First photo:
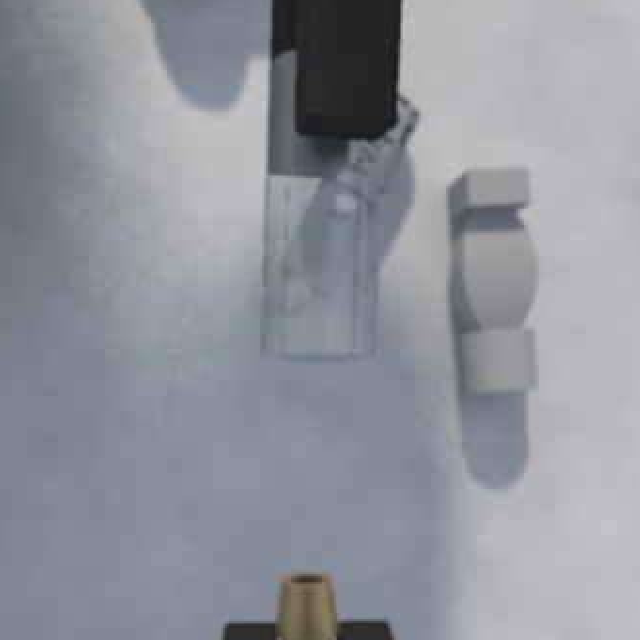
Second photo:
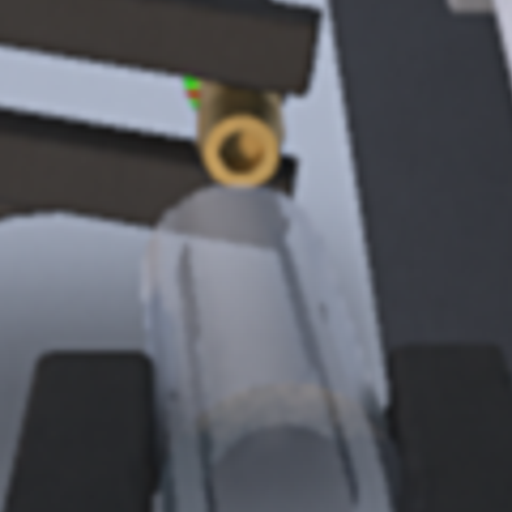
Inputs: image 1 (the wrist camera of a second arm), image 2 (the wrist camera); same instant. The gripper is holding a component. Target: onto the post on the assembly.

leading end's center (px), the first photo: [317, 359]
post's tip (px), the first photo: [306, 579]
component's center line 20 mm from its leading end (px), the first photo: [323, 186]
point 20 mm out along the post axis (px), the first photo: [304, 417]
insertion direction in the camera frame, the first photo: [0.02, 0.99, 0.14]
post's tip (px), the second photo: [241, 152]
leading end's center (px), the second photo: [235, 271]
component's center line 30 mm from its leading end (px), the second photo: [277, 470]
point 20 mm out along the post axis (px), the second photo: [244, 221]
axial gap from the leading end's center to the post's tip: 26.8 mm
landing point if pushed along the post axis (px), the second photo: [232, 170]
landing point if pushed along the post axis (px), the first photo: [320, 580]
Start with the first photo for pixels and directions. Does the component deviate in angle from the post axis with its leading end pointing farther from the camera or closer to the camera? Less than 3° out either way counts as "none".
closer
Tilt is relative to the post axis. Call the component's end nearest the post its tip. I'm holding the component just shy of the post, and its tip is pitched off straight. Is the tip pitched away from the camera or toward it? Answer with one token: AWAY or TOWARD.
TOWARD
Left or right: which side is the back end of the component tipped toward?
Right
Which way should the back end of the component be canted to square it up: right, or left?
It should be canted left.
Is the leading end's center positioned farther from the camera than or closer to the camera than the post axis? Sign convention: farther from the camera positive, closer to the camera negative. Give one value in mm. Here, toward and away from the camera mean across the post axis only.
-0.5
